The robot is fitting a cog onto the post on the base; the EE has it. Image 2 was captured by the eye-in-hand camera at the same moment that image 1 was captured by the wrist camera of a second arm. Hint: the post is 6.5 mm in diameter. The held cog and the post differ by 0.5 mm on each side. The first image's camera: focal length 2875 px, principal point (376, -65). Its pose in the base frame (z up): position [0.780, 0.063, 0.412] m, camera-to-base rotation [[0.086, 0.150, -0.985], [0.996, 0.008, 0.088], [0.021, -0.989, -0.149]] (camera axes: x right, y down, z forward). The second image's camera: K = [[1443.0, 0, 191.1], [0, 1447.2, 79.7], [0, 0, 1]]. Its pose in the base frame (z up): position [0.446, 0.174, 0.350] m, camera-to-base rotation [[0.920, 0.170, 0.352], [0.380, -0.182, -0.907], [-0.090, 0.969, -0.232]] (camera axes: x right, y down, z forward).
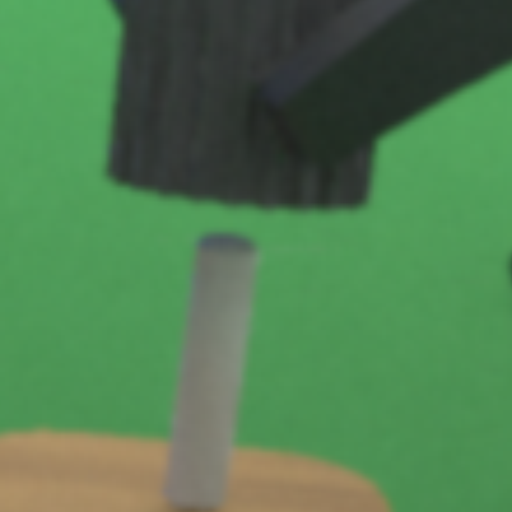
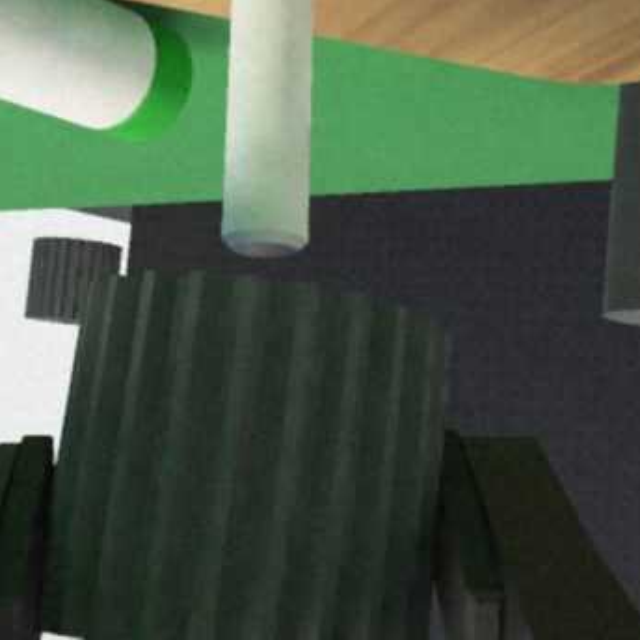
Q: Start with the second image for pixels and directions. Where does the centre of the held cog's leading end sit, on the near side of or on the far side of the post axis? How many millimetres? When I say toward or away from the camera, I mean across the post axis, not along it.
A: near side, 0.1 mm
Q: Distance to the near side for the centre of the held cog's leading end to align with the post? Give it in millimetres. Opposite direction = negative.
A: -0.1
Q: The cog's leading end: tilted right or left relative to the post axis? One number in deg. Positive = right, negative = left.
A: 5.1
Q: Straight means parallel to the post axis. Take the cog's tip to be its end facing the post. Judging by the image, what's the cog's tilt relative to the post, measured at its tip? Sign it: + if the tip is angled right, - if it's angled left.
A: 5.1°
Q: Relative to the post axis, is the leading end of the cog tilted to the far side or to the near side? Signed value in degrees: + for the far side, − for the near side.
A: 1.4
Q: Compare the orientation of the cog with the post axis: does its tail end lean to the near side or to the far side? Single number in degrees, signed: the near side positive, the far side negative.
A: 1.4
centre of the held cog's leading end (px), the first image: (237, 189)
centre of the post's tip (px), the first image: (228, 238)
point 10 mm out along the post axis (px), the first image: (241, 144)
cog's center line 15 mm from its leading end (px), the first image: (253, 44)
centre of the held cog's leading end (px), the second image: (266, 319)
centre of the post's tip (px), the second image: (264, 249)
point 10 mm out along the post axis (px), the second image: (260, 382)
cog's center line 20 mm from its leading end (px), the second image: (231, 602)
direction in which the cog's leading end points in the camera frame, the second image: [0.14, -0.93, 0.35]
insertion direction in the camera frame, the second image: [0.05, -0.94, 0.34]
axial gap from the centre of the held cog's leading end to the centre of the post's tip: 5.4 mm
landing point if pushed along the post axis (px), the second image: (268, 249)
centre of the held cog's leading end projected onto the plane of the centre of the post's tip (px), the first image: (230, 239)
